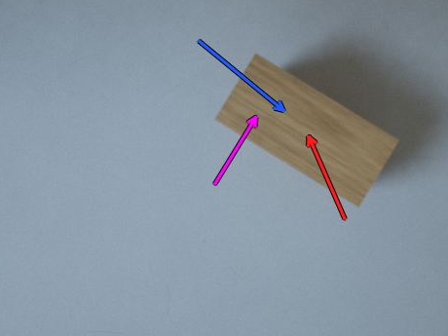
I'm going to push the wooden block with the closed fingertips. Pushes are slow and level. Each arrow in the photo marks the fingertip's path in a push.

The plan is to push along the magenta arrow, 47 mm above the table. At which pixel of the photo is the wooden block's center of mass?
[306, 131]

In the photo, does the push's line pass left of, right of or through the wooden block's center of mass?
Left of it

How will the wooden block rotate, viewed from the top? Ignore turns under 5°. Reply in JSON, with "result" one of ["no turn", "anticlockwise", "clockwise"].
{"result": "clockwise"}
